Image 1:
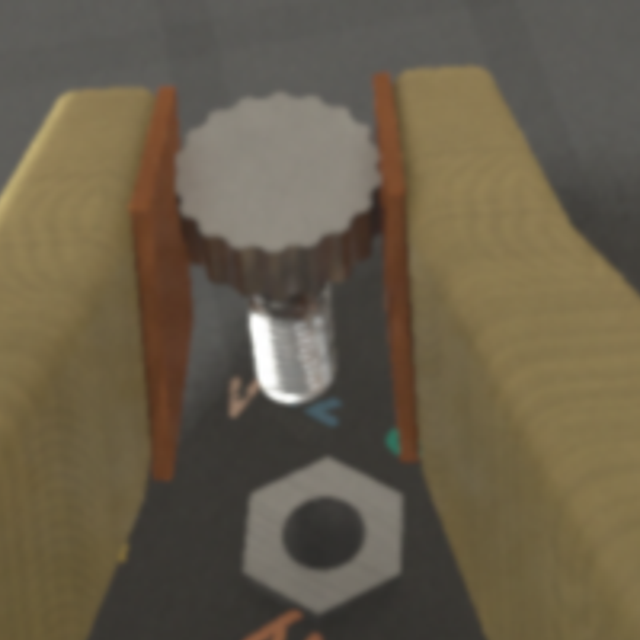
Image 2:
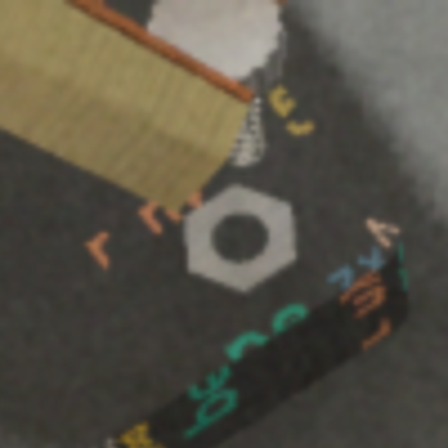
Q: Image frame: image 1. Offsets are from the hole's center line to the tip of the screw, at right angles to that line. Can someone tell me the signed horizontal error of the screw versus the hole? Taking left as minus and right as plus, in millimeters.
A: -1.0 mm
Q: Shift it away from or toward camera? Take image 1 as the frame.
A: Toward
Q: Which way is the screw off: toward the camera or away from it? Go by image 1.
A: Away from the camera, 2.2 mm.
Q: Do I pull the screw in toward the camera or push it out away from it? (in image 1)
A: Pull it in toward the camera, 2.2 mm.
